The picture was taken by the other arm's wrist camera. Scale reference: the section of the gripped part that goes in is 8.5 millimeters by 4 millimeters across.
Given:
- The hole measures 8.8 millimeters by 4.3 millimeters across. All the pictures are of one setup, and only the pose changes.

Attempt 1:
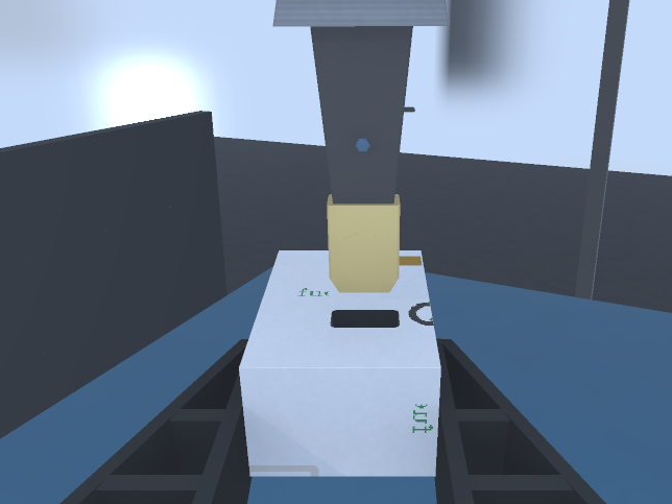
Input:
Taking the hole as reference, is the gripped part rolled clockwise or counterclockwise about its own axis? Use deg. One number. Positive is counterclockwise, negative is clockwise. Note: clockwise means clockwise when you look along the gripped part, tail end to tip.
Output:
0
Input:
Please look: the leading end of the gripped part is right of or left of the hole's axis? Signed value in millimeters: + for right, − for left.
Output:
0.0
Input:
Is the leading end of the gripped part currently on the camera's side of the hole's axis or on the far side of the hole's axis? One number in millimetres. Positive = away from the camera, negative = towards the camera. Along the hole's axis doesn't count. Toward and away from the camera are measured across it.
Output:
-0.1
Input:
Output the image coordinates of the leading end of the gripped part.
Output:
(364, 287)

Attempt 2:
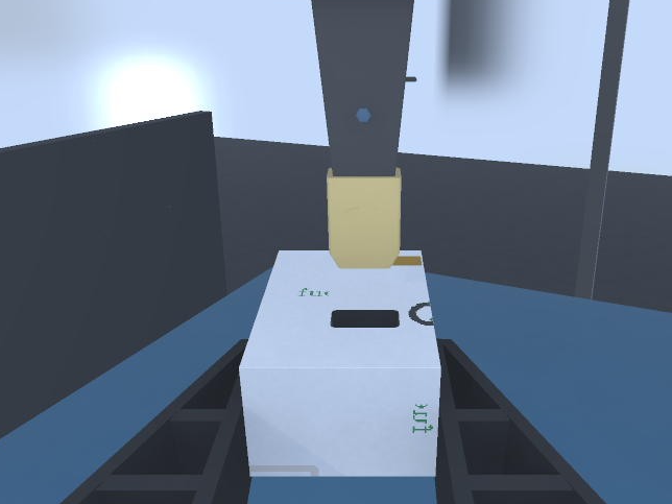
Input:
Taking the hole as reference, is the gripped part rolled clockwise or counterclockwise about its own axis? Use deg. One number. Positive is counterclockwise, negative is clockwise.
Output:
0
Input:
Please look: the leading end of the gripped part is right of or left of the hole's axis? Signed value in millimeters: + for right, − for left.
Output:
0.0
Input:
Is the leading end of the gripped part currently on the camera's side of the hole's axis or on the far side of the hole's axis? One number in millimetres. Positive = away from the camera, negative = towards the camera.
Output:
0.0
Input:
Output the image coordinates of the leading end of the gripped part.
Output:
(364, 263)

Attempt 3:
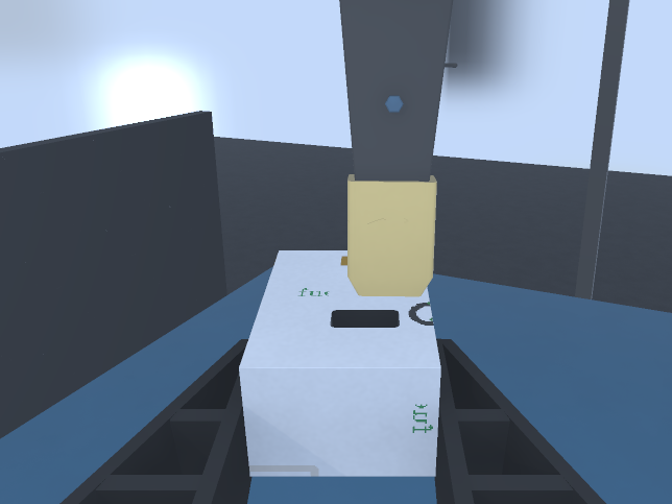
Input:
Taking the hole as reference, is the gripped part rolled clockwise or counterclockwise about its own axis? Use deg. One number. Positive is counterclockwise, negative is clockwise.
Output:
0
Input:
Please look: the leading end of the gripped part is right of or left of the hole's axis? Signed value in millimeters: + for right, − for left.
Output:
2.8
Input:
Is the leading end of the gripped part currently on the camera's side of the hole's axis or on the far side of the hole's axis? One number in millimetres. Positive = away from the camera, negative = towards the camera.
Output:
-12.8
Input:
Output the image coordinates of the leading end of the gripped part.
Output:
(389, 291)

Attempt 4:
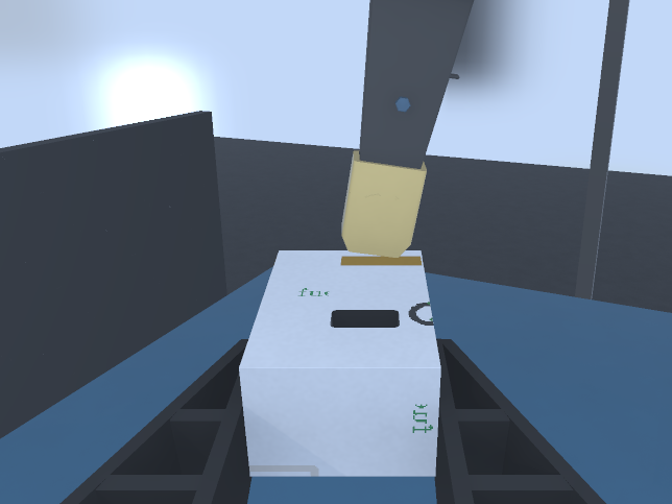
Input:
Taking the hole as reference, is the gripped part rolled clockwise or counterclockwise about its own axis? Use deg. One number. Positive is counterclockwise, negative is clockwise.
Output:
3
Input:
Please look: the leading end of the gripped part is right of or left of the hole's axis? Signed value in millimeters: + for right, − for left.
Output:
1.0
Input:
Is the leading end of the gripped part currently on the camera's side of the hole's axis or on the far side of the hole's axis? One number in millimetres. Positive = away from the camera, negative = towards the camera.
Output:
0.9
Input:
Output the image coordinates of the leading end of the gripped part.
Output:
(373, 249)

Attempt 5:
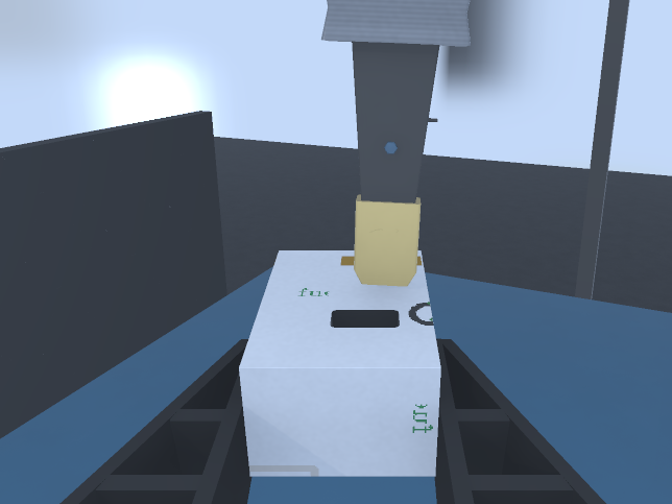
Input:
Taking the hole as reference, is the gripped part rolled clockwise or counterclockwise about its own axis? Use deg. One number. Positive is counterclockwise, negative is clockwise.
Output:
-3
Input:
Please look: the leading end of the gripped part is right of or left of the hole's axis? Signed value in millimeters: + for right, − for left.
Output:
2.6
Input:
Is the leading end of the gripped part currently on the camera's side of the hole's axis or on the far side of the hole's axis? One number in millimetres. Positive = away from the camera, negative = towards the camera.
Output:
7.0
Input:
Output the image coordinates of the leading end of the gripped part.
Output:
(384, 281)

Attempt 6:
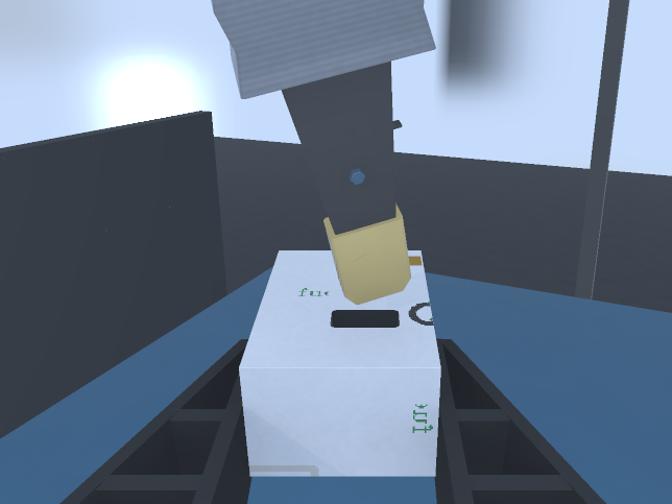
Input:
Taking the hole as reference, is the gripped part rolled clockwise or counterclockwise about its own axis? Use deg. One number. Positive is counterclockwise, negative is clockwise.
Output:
15
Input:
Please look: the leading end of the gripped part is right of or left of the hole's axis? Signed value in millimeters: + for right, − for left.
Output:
1.5
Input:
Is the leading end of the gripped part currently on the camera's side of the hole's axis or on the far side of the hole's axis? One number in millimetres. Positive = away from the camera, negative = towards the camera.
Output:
-0.6
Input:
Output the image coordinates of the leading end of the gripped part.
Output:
(377, 289)

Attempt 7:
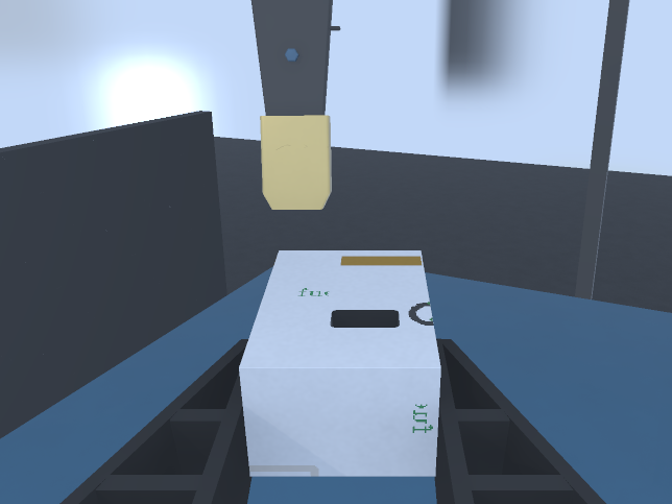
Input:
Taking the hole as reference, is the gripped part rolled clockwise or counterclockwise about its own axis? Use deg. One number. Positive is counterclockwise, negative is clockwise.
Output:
0
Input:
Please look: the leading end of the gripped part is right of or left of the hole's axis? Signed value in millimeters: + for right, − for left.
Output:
-8.1
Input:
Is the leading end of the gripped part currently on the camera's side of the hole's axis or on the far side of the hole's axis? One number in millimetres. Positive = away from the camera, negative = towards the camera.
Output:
6.2
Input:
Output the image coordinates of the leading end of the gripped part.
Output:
(298, 208)

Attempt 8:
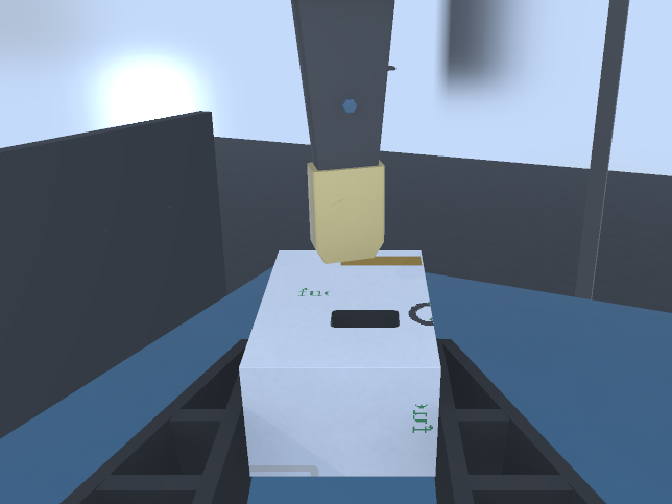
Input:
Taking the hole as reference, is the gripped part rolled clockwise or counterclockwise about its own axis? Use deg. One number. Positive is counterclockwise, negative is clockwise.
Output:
17
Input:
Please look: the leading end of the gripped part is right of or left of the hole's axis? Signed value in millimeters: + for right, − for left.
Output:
-2.1
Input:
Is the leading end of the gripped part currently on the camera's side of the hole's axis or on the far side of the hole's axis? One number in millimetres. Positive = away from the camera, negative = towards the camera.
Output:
0.2
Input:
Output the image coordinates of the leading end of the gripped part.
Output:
(347, 255)
